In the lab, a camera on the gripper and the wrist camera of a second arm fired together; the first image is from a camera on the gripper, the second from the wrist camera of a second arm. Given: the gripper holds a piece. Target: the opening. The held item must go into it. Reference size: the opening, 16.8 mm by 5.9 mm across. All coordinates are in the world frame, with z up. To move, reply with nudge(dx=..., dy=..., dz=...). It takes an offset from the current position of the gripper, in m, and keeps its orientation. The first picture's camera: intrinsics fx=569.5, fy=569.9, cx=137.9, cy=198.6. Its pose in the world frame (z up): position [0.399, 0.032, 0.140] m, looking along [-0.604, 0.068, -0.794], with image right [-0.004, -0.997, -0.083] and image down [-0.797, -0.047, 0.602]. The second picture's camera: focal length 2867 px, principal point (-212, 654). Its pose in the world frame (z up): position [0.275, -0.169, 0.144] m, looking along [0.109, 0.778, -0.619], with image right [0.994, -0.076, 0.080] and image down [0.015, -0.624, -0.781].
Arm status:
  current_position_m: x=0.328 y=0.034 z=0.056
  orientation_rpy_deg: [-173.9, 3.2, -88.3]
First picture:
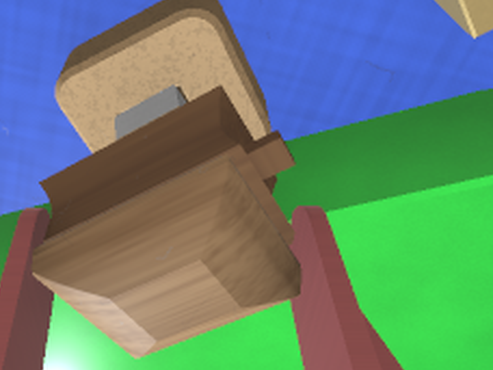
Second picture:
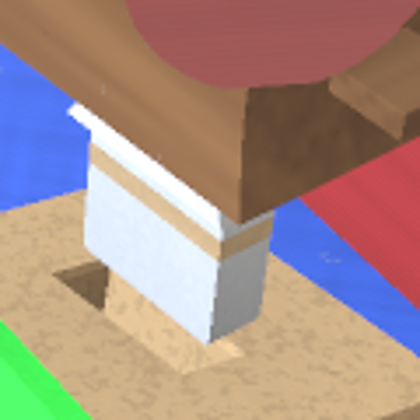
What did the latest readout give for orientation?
[-173.9, 3.2, -88.3]
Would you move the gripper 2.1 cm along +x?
nudge(dx=0.021, dy=0.000, dz=0.000)
